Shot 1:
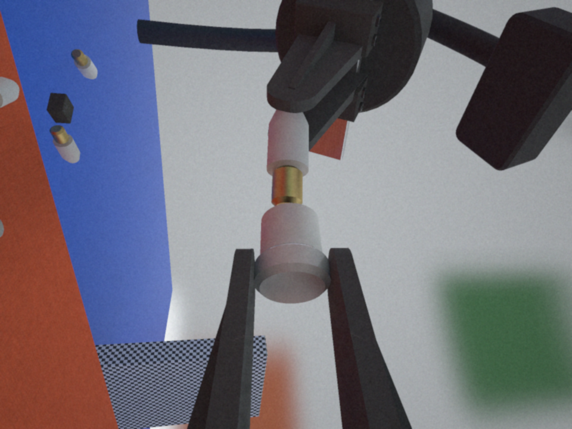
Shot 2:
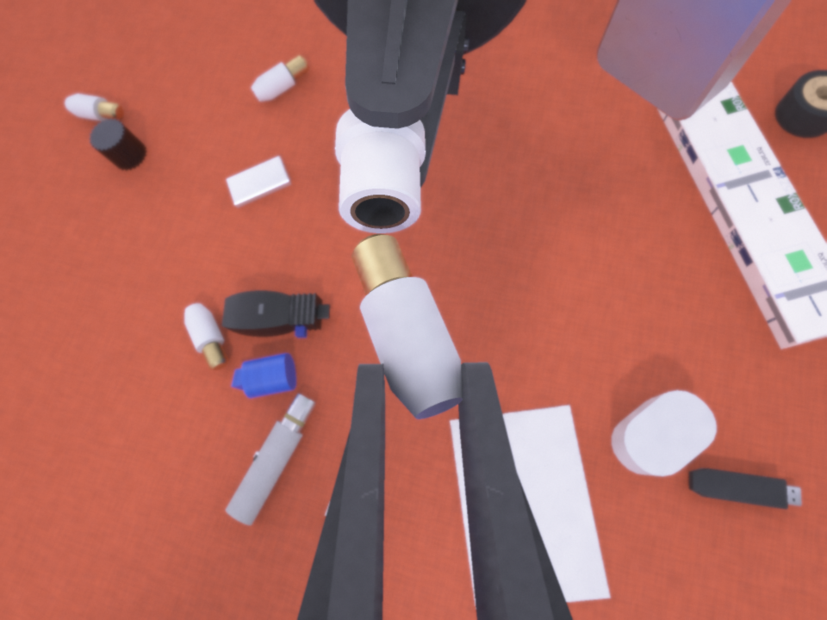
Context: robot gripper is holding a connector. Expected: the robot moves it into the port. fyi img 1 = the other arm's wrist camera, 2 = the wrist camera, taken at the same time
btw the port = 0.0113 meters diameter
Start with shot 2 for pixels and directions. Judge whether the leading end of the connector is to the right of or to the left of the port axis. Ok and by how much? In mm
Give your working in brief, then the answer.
Tip at (372, 244), port at (380, 212)
Gap along the axis ≈ 7.9 mm
Pushed straight in, it lands at (372, 214)
Its miss has a component of 7.2 px left
Scale that way ≈ 4.41 px/mm
Offset = 7.2 / 4.41 = 1.6 mm
So: Left, 1.6 mm
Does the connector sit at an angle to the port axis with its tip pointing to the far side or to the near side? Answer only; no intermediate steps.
Far side
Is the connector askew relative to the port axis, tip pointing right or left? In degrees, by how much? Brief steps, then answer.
Tip at (372, 244)
30 mm back along its center line: (421, 365)
If it were straight, that would be at (370, 376)
The difference has a component of 50.8 px right
At about 5.05 px/mm, that's 50.8 / 5.05 = 10.1 mm
Its tail end leans asin(10.1 / 30) = 20° that way, so its tip points left
So: Left, 20 degrees
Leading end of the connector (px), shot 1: (286, 206)
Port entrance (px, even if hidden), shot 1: (289, 221)
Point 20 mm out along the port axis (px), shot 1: (288, 178)
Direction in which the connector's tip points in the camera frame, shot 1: [-0.02, 0.93, -0.35]
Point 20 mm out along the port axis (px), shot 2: (379, 292)
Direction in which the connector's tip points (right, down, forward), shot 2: [-0.36, -0.85, 0.39]
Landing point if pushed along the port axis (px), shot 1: (287, 224)
